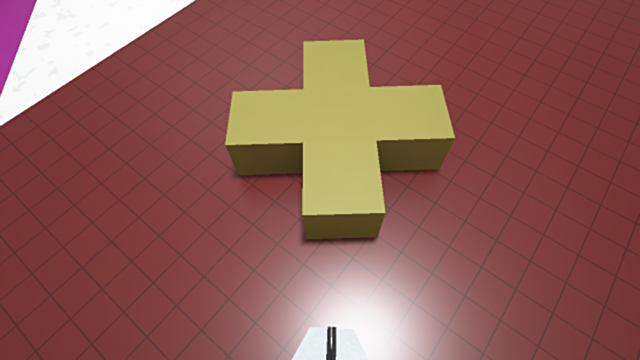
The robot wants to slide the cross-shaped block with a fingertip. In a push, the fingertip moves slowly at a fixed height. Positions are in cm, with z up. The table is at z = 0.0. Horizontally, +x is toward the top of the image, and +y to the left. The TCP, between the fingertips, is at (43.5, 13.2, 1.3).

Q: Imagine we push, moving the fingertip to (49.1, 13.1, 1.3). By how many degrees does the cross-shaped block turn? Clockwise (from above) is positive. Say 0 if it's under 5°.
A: 0

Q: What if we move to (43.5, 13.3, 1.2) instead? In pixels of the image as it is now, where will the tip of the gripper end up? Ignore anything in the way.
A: (330, 349)
